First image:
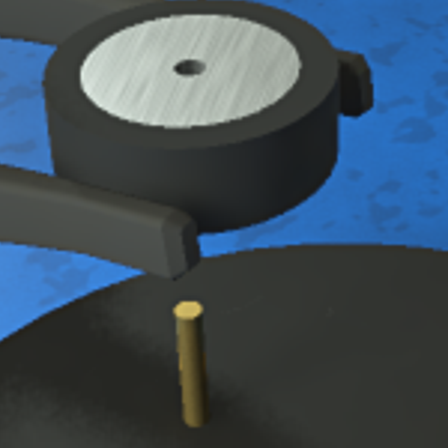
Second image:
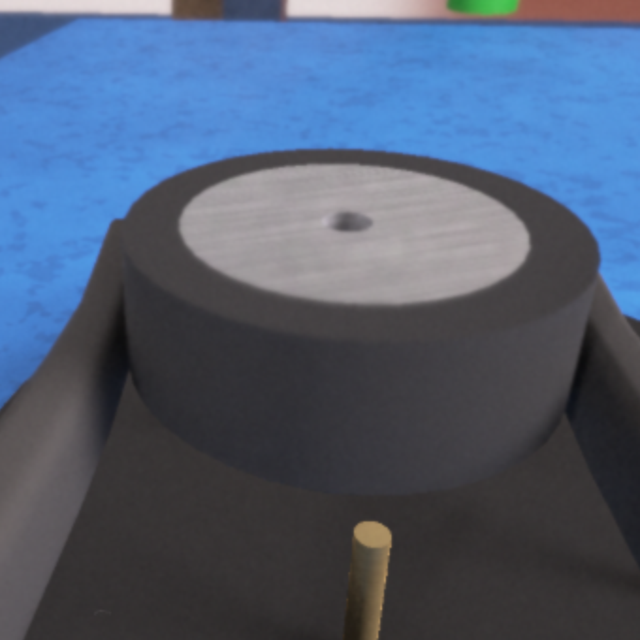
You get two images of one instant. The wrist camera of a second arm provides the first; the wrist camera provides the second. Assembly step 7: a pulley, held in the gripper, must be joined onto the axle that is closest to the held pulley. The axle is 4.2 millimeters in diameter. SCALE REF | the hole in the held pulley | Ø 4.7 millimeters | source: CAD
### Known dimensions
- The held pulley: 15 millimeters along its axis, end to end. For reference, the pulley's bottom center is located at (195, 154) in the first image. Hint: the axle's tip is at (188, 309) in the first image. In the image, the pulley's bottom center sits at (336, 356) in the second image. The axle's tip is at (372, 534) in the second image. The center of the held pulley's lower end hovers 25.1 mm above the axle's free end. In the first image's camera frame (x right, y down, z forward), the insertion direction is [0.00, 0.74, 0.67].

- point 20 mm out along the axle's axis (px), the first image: (180, 204)
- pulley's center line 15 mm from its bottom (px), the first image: (190, 67)
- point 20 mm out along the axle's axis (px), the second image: (389, 393)
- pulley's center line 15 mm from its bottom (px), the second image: (347, 221)
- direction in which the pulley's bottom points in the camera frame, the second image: [0.04, 0.88, 0.47]
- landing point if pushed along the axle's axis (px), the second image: (321, 536)
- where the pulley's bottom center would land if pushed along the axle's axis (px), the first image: (204, 287)

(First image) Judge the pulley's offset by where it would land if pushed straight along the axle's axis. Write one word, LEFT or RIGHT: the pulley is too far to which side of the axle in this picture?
RIGHT

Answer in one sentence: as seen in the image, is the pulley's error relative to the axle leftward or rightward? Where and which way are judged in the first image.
Its error is rightward.

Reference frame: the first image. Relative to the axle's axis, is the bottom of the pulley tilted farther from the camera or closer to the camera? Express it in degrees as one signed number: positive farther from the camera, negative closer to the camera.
0

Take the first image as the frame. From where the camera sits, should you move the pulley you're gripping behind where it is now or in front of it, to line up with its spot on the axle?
In front

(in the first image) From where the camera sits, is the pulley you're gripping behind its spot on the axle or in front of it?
Behind
